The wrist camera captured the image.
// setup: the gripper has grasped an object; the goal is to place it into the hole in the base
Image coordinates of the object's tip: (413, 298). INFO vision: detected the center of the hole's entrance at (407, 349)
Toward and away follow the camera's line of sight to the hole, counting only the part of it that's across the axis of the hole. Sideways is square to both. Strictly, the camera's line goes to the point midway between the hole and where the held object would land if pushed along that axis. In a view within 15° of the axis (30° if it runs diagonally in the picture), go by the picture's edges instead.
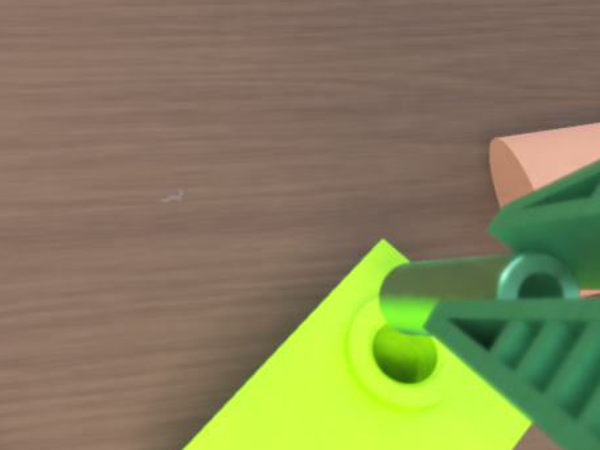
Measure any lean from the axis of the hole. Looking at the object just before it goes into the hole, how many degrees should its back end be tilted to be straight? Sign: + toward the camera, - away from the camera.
-19°

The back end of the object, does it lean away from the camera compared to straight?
No

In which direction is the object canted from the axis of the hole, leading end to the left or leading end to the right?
left

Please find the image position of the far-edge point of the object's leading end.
(438, 273)

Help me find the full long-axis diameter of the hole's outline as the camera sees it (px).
70

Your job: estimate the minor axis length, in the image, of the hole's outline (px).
60

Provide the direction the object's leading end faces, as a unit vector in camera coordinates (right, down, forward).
[-0.35, 0.00, 0.94]

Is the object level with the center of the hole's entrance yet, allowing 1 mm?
no

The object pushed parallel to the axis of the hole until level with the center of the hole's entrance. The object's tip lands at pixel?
(380, 339)
